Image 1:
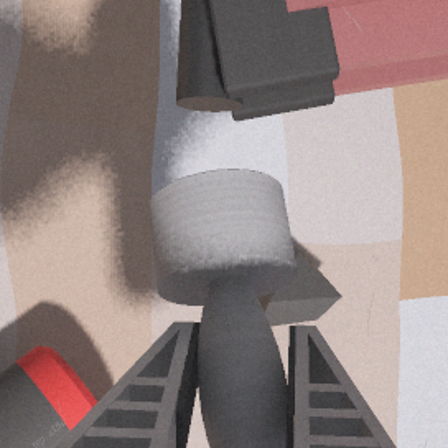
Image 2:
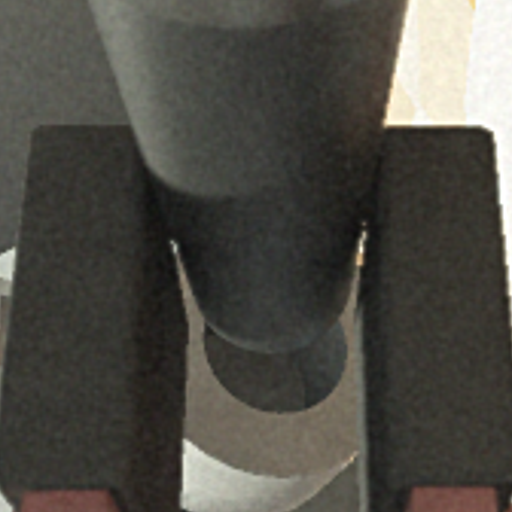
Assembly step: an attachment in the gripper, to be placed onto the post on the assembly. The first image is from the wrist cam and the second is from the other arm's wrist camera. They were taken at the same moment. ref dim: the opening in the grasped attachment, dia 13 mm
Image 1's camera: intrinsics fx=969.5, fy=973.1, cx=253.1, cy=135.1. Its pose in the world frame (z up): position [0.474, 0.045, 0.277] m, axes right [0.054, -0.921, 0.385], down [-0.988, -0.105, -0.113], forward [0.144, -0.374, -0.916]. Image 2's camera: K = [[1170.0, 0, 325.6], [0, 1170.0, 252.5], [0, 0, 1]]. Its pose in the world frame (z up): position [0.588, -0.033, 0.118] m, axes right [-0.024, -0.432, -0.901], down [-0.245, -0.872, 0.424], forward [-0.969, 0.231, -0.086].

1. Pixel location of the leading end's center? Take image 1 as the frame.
[215, 198]
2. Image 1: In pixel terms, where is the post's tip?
[209, 104]
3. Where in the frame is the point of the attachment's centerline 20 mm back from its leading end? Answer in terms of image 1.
[231, 307]
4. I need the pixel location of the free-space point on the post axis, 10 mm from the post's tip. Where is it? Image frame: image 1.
[206, 159]
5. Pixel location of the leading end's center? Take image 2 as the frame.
[276, 342]
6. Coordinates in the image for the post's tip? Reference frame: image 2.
[271, 272]
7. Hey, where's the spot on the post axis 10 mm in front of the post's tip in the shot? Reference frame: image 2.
[273, 303]
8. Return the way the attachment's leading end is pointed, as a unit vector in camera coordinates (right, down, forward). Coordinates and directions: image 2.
[0.30, -0.44, -0.85]
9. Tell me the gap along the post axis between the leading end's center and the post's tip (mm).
17.0 mm
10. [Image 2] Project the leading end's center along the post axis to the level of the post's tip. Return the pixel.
[273, 297]
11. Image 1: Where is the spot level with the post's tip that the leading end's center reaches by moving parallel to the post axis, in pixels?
[219, 105]
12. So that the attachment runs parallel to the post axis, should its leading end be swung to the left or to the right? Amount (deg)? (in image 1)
right, 9°
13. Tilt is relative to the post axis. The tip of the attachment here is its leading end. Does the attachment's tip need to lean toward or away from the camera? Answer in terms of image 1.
It needs to lean toward the camera.
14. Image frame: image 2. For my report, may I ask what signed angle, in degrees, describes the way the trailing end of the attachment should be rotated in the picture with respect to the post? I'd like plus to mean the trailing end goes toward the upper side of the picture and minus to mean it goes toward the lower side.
+11°
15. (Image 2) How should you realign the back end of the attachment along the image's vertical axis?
Tilt it up
